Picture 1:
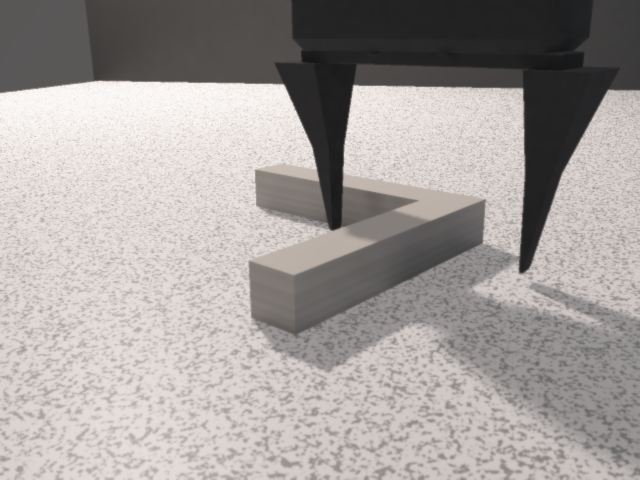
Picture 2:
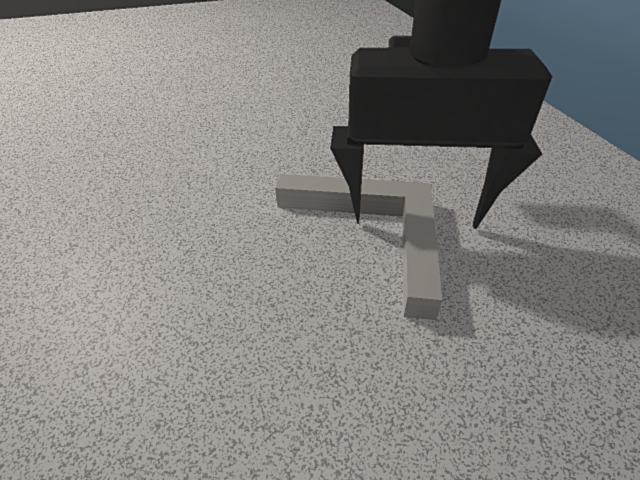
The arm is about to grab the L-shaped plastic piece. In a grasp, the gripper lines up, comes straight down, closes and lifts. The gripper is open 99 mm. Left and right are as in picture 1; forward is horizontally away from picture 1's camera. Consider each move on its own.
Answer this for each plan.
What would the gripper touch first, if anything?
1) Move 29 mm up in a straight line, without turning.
Nothing
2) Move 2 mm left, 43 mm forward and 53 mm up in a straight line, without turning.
Nothing
